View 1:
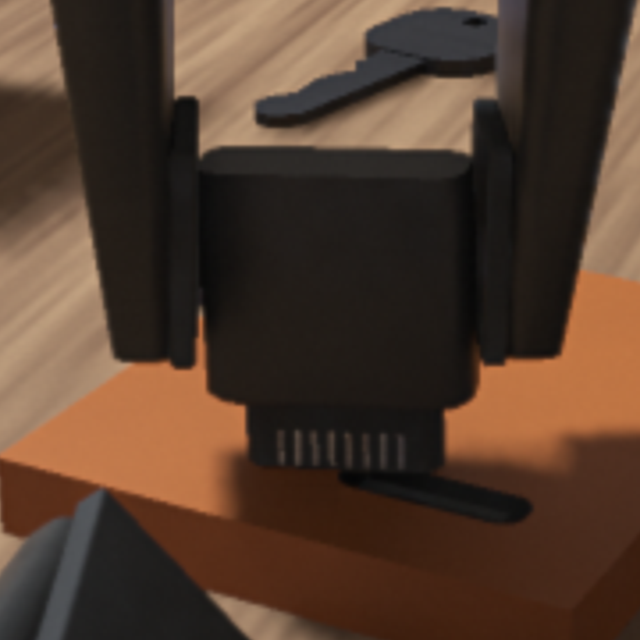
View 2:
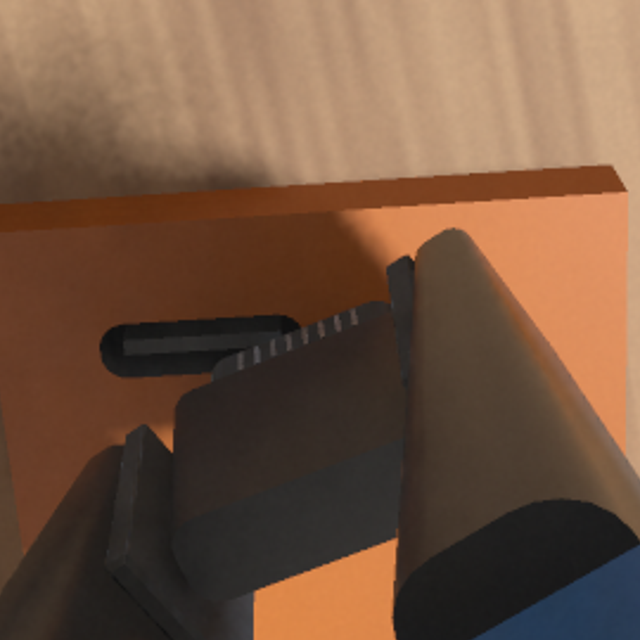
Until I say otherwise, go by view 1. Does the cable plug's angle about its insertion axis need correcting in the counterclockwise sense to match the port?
No.
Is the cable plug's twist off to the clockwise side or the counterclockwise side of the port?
counterclockwise
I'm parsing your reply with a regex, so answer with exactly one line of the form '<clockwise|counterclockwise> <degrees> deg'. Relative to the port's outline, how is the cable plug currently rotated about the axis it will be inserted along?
counterclockwise 18.4 deg
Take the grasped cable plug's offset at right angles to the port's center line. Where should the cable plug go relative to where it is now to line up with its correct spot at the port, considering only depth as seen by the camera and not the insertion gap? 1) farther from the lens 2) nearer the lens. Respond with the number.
2
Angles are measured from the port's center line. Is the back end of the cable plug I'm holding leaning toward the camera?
No.
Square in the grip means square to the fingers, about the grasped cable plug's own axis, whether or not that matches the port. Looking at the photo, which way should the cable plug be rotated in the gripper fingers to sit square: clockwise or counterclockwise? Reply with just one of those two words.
counterclockwise
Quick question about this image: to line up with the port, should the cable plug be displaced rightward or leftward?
It should be displaced rightward.
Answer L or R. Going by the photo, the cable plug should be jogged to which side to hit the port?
R
